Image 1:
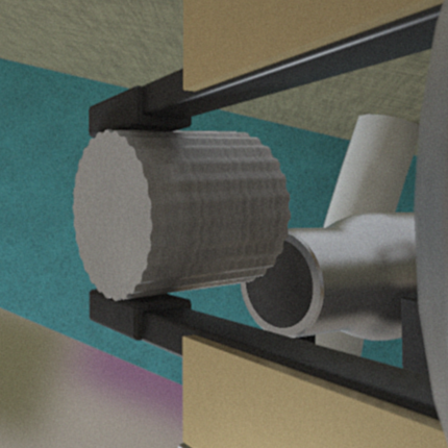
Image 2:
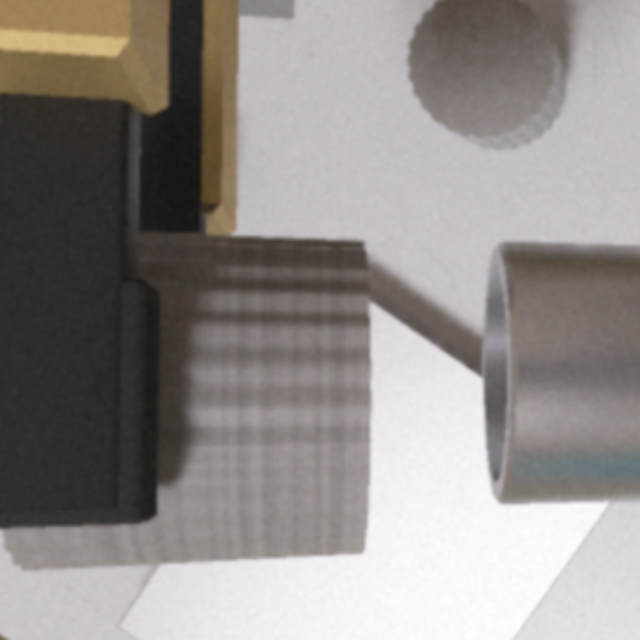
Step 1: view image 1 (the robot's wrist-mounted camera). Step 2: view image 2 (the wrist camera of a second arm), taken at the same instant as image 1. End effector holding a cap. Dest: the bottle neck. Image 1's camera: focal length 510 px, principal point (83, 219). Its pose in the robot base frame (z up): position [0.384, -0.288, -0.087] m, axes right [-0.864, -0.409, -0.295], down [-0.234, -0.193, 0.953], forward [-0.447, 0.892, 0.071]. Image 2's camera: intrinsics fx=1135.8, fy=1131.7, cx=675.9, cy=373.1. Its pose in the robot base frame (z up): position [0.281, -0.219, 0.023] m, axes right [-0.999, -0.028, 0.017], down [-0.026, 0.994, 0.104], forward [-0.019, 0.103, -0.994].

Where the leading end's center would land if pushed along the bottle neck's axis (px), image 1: (272, 207)
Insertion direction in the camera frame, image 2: [0.96, 0.00, 0.26]
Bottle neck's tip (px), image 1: (276, 282)
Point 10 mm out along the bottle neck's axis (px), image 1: (240, 285)
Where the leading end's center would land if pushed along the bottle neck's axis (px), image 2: (477, 396)
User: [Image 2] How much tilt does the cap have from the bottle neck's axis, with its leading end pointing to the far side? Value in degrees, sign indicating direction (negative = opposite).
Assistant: 3.0
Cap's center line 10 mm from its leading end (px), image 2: (256, 397)
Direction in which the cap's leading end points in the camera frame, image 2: [0.95, 0.00, 0.31]
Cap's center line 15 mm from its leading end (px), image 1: (172, 211)
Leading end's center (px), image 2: (362, 396)
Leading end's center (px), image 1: (231, 207)
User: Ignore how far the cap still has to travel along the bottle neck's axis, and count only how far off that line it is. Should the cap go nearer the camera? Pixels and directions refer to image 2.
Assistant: Yes
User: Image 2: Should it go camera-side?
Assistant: Yes.
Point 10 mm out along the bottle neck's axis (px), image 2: (379, 373)
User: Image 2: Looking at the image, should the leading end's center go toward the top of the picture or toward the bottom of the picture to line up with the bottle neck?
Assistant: Up
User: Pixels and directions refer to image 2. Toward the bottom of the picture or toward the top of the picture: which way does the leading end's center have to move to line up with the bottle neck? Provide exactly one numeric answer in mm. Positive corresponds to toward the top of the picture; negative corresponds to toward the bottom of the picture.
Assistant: 2.2
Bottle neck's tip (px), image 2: (494, 373)
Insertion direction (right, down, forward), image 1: [0.91, -0.01, 0.42]
